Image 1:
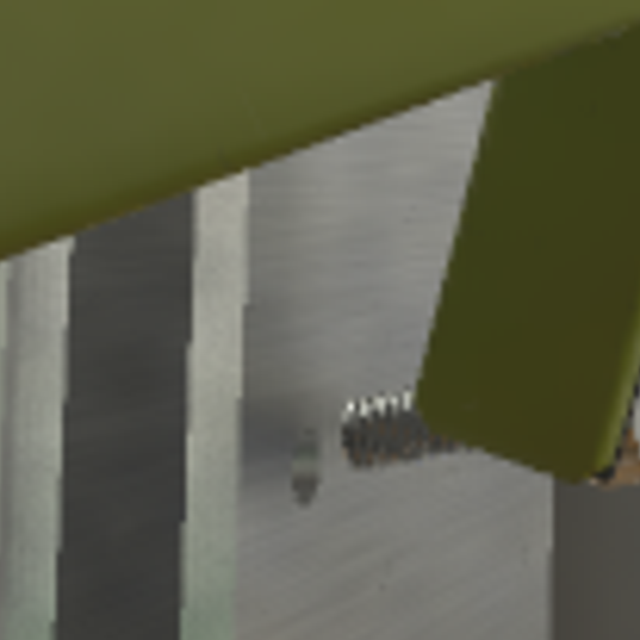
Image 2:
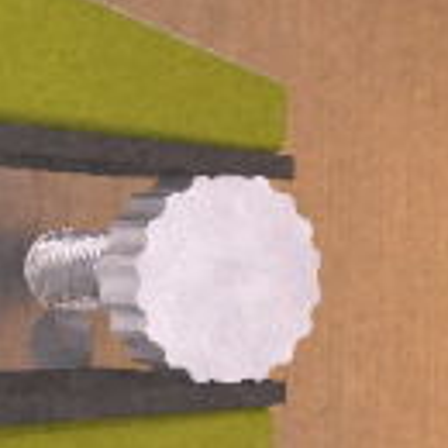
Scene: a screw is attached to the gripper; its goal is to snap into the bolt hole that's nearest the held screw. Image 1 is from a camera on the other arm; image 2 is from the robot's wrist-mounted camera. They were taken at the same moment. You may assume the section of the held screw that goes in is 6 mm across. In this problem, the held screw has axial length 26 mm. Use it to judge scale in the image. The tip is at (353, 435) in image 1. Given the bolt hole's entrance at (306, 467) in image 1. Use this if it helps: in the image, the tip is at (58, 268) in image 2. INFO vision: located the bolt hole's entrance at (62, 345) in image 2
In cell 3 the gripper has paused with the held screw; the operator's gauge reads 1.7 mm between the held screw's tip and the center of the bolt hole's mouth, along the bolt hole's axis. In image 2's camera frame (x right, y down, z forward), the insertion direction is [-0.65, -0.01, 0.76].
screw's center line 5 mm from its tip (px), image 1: (410, 426)
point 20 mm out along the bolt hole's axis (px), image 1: (547, 475)
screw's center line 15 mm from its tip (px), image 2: (154, 274)
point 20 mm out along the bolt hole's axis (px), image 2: (233, 356)
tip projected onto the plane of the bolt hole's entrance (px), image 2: (45, 268)
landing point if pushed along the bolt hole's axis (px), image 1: (333, 434)
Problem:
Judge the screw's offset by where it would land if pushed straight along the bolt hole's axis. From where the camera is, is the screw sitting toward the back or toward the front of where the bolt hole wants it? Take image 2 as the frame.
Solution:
front
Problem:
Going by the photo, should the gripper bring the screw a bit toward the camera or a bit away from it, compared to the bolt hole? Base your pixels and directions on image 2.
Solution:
A bit away from the camera, 2.0 mm.
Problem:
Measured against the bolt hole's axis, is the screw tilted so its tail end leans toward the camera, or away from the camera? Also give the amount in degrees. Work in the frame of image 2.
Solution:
10° toward
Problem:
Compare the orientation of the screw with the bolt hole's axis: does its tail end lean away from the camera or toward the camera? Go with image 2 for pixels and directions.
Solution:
toward
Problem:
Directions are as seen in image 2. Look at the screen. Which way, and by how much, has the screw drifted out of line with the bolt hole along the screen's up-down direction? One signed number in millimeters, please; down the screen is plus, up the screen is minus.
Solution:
-5.9 mm
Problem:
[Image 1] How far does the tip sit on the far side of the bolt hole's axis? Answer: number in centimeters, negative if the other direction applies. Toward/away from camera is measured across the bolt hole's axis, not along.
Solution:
+0.56
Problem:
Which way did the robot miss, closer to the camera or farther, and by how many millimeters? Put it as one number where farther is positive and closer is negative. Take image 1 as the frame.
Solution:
+5.6 mm
